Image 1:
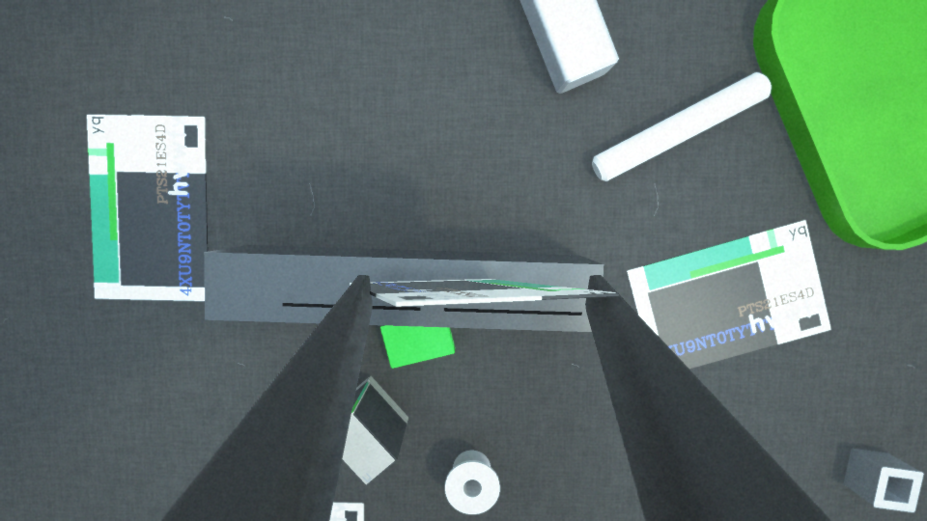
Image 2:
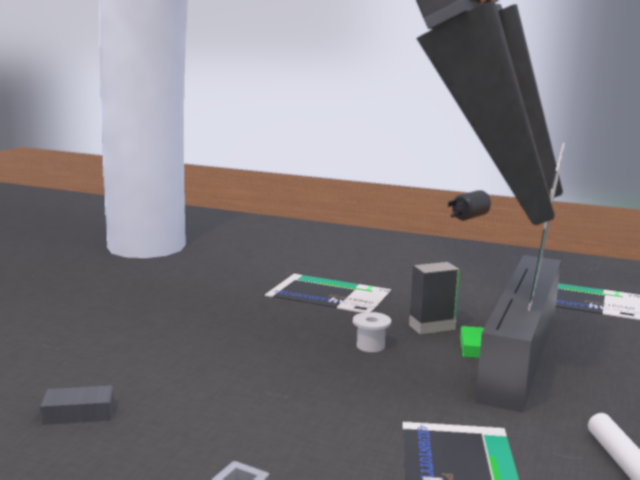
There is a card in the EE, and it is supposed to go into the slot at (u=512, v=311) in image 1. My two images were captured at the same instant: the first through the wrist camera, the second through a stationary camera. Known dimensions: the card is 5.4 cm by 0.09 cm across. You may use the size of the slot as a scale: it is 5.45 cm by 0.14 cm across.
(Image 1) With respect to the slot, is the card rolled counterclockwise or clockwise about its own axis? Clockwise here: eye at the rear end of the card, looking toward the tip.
counterclockwise
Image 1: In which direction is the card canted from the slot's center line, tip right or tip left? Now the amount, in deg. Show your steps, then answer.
Tip at (422, 281)
50 mm back along its center line: (464, 289)
If it were straight, that would be at (408, 305)
The difference has a component of 55.4 px right
At about 3.51 px/mm, that's 55.4 / 3.51 = 15.8 mm
Its rear end leans asin(15.8 / 50) = 18° that way, so its tip points left
So: 18 degrees left
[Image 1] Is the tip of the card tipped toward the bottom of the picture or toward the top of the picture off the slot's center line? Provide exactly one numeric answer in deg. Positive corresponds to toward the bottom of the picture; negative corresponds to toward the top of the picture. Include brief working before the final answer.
Tip at (422, 281)
50 mm back along its center line: (464, 289)
If it were straight, that would be at (408, 305)
The difference has a component of 14.2 px toward the top of the picture
At about 3.47 px/mm, that's 14.2 / 3.47 = 4.1 mm
Its rear end leans asin(4.1 / 50) = 5° that way, so its tip points toward the bottom of the picture
So: 5
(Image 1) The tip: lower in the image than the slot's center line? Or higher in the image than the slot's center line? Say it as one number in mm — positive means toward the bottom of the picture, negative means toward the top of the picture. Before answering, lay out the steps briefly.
Tip at (422, 281), slot at (512, 311)
Gap along the axis ≈ 8.6 mm
Pushed straight in, it lands at (423, 279)
Its miss has a component of 32.7 px toward the top of the picture
Scale that way ≈ 2.51 px/mm
Offset = 32.7 / 2.51 = 13.0 mm
So: -13.0
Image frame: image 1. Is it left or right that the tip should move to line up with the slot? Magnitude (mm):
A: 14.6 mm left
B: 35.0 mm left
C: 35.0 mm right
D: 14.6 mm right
C
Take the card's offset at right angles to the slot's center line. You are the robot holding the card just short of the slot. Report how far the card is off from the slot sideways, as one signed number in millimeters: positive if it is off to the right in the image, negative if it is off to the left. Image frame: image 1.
-35.0 mm
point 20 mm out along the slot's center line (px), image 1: (518, 322)
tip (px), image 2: (535, 284)
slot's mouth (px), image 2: (505, 313)
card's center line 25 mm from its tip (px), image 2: (541, 252)
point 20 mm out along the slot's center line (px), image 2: (508, 281)
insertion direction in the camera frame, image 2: [-0.02, 0.96, 0.29]
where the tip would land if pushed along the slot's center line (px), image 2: (533, 297)
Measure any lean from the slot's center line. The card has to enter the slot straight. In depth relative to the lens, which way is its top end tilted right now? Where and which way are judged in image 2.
Toward the lens
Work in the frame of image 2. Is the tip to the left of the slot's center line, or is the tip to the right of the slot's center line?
right
